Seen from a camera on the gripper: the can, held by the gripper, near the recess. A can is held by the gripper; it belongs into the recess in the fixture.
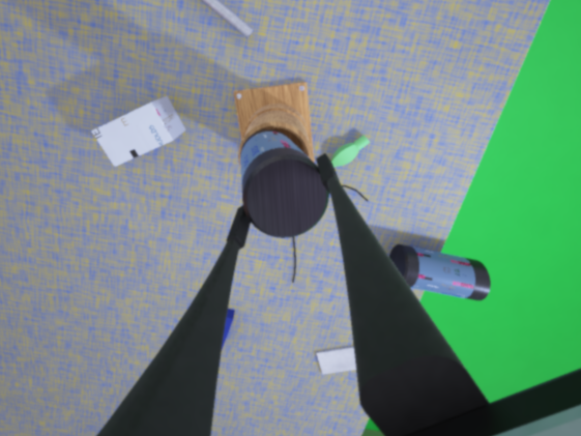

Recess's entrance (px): (275, 157)
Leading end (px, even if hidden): (267, 155)
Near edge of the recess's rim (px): (278, 128)
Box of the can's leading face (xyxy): [242, 131, 291, 179]
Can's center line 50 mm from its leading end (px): (275, 172)
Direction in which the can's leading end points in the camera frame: [-0.12, -0.17, 0.98]
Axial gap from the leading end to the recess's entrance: 4.2 mm
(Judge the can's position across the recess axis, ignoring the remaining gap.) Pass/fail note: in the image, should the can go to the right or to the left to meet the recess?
To the right
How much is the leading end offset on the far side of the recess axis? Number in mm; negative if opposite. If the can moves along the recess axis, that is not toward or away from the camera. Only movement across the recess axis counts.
-2.4
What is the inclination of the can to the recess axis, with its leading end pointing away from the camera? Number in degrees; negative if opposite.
8
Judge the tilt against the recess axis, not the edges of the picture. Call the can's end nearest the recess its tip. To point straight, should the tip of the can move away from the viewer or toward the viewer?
toward
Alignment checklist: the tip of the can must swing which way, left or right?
right
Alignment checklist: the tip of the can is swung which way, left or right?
left
